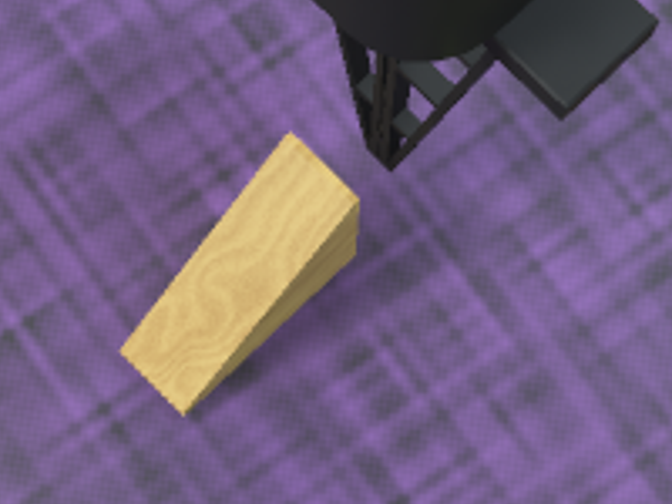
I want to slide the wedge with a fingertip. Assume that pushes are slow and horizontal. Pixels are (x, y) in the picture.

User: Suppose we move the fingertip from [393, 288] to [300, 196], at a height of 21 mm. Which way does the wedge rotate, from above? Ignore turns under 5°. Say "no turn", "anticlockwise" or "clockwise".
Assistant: anticlockwise
